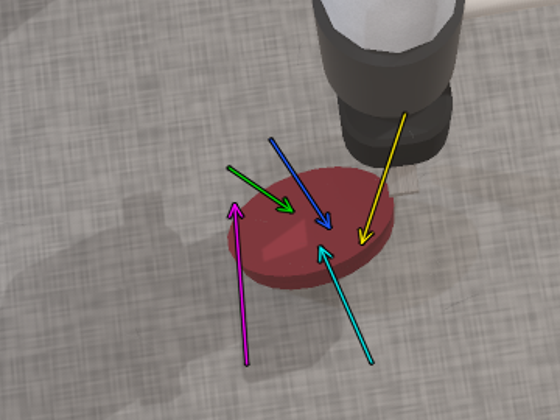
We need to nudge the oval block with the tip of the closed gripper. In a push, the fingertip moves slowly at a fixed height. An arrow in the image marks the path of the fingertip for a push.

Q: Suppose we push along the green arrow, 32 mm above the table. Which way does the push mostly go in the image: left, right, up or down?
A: right

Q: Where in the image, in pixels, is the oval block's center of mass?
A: [313, 229]

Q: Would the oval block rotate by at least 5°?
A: No.
